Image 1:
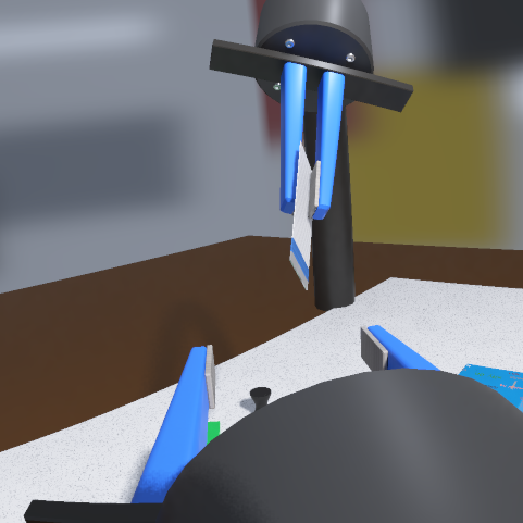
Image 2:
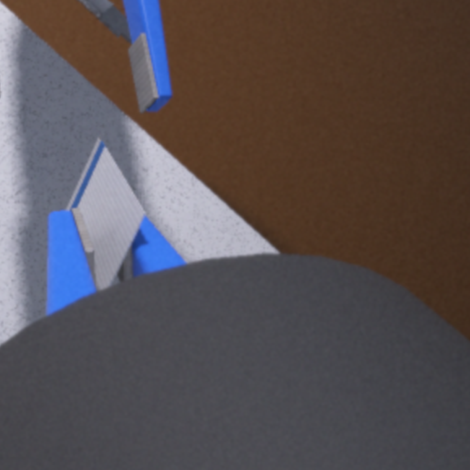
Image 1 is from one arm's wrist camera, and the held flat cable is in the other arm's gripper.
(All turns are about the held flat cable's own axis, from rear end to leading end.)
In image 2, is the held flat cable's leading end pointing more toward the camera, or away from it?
away
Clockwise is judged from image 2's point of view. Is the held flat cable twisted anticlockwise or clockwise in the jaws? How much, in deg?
clockwise, 28°
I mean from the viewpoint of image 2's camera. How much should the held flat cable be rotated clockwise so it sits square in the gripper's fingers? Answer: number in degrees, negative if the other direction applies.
-28
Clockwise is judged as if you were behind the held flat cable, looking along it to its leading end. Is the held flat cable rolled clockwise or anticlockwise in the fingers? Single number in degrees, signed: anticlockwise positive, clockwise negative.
-28
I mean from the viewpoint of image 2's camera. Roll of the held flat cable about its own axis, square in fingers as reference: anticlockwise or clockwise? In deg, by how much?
clockwise, 28°
